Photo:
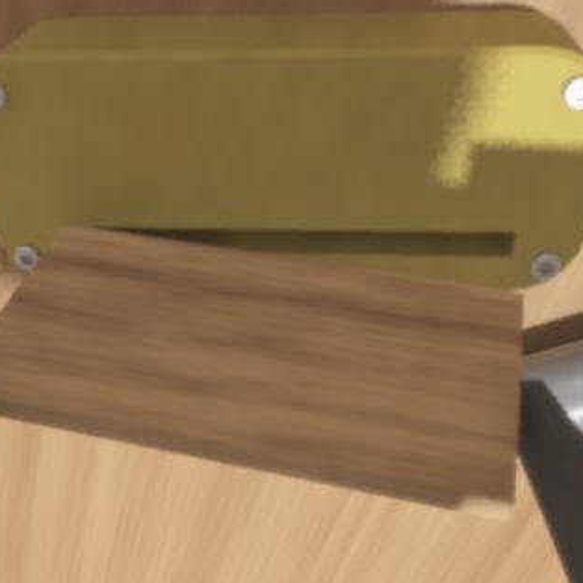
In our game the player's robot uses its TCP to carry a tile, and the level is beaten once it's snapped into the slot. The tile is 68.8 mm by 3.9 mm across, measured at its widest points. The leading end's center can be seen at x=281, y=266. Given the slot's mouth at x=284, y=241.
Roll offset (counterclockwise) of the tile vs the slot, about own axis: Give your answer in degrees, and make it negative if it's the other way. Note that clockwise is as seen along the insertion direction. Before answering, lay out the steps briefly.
Across its leading end, its midline runs from x=66, y=233 to x=521, y=303
Matched to the slot, that would run from x=68, y=241 to x=523, y=293
So it's rolled about 3° clockwise
So: -3
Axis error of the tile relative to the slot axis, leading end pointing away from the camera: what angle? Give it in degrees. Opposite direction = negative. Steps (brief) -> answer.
If it were straight, the tile would be seen about 30° from end-on
It's seen about 40° from end-on
Its back end leans 40 - 30 = 10° farther from the camera, so its leading end points closer to the camera
So: -10
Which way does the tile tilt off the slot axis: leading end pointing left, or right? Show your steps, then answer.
Leading end at x=281, y=266
30 mm back along its center line: x=223, y=413
If it were straight, that would be at x=263, y=392
The difference has a component of 36.9 px left
At about 8.32 px/mm, that's 36.9 / 8.32 = 4.4 mm
Its back end leans asin(4.4 / 30) = 8° that way, so its leading end points right
So: right
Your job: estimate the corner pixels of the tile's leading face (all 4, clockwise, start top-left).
x=64, y=223, x=524, y=292, x=518, y=313, x=69, y=243
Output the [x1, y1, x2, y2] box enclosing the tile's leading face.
[64, 223, 524, 313]
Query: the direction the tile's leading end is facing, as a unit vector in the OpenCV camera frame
[0.26, -0.67, 0.69]
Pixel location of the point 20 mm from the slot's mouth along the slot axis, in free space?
x=274, y=311
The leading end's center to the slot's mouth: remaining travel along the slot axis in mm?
7.5 mm
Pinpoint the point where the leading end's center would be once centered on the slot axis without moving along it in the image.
x=281, y=265
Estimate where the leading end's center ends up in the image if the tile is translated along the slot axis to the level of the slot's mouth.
x=284, y=241
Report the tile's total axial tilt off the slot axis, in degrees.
12°
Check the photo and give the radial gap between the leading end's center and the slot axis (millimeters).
0.0 mm
